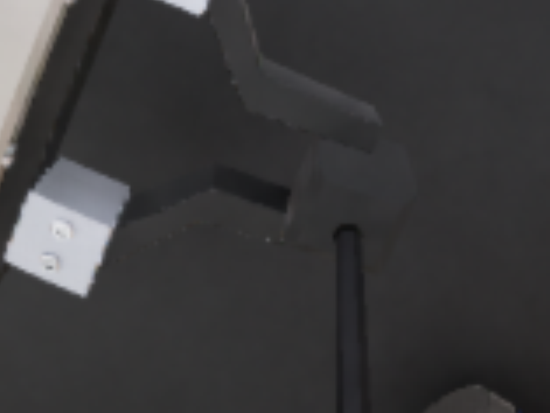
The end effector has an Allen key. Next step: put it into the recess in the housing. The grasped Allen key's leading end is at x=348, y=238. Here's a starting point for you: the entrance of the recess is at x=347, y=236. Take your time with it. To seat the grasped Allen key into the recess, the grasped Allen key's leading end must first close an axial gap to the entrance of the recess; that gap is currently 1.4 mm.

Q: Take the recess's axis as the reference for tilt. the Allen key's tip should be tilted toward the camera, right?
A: no
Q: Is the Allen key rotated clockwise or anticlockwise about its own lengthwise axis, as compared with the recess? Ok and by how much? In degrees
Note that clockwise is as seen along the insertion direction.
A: Can't tell exactly from this view: somewhere between 5 degrees clockwise and 33 degrees anticlockwise. A closer look or another angle would help.
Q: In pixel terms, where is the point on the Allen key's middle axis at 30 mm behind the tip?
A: x=352, y=362
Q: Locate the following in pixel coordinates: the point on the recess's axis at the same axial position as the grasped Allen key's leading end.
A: x=347, y=239
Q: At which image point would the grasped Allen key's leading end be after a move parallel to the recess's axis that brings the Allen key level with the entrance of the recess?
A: x=348, y=235
